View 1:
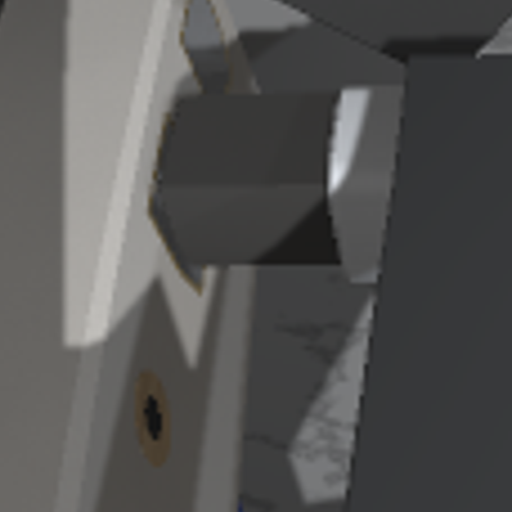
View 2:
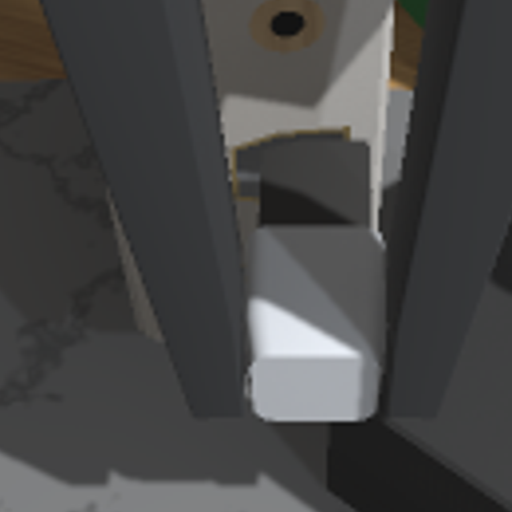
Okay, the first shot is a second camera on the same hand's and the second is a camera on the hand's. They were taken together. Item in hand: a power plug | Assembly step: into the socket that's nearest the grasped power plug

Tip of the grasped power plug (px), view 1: [182, 188]
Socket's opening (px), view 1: [182, 211]
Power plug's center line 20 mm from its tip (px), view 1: [365, 185]
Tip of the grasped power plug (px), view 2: [315, 173]
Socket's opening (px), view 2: [290, 168]
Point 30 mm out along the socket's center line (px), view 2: [315, 338]
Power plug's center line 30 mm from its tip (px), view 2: [315, 336]
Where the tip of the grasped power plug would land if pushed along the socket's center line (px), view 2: [313, 166]
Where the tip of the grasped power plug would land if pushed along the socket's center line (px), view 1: [171, 190]

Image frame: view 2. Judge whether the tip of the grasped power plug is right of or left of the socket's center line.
Right

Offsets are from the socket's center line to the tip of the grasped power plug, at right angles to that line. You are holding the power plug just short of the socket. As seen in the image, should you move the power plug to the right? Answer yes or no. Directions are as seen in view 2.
No

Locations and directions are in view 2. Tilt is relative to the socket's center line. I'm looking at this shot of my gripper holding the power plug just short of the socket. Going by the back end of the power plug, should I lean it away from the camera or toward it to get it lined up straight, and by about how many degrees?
Away from the camera, 4.4°

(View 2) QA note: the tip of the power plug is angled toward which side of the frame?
Right

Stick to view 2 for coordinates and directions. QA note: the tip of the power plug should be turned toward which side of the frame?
Left

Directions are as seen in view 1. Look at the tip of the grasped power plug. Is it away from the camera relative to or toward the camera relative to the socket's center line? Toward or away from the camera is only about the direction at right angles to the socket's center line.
Toward
